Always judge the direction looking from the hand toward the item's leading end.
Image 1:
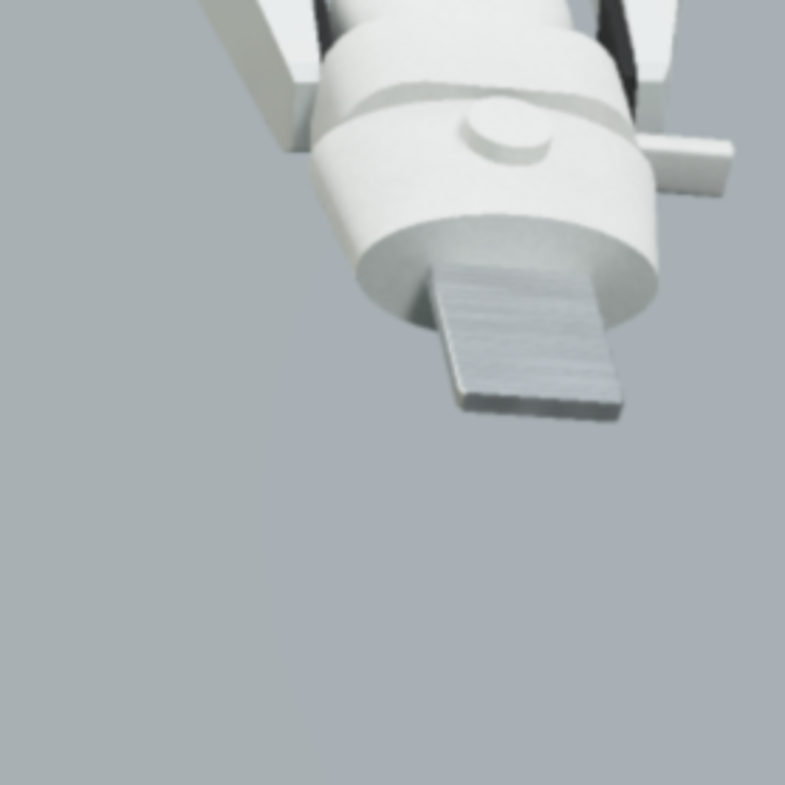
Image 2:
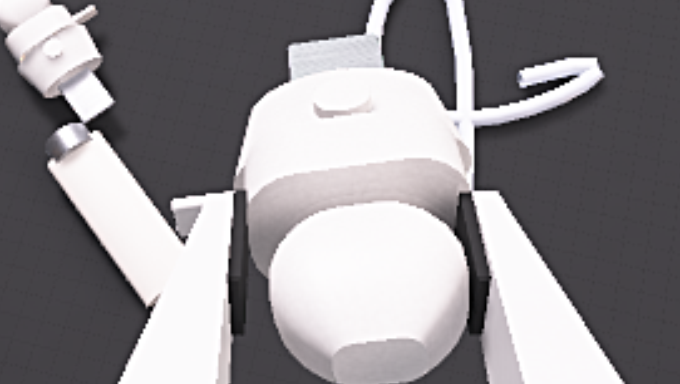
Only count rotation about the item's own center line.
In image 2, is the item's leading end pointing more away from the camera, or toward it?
away
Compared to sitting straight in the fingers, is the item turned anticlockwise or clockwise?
anticlockwise
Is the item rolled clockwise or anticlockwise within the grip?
anticlockwise
